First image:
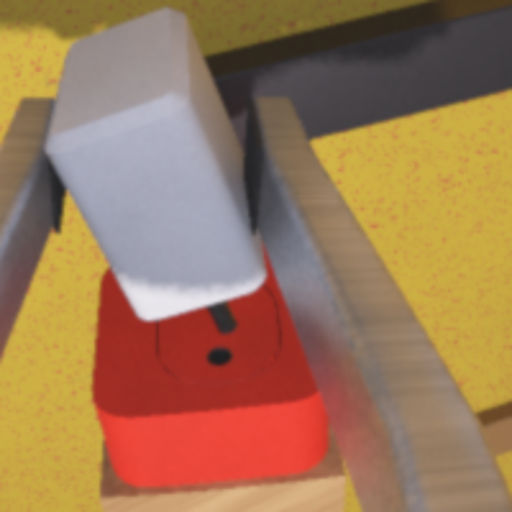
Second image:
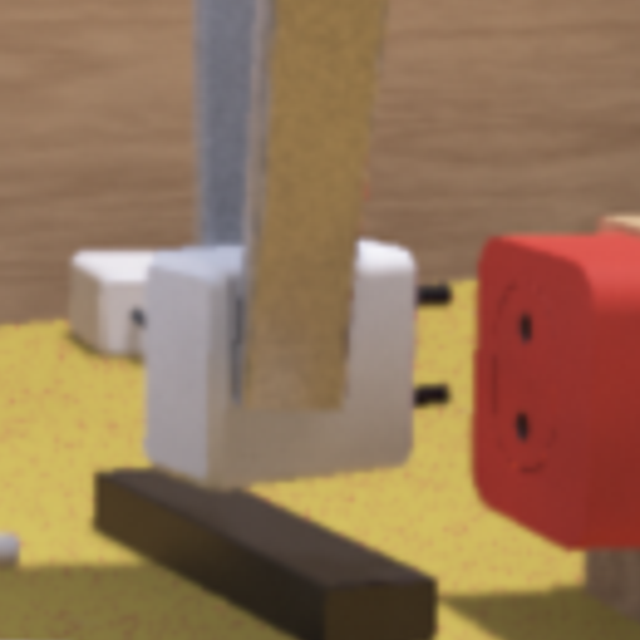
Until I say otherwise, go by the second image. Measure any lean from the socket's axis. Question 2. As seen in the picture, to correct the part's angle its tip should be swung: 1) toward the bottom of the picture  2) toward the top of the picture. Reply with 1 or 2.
1
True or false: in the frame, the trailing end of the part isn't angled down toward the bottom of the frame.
False
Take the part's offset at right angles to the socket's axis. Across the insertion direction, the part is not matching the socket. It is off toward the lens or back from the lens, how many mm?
Back from the lens, 2 mm.
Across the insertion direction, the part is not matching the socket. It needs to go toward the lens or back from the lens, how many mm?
Toward the lens, 2 mm.
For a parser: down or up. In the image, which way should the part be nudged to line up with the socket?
down
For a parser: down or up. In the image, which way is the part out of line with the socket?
up
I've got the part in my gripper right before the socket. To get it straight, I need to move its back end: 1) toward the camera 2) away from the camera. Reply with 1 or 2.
2
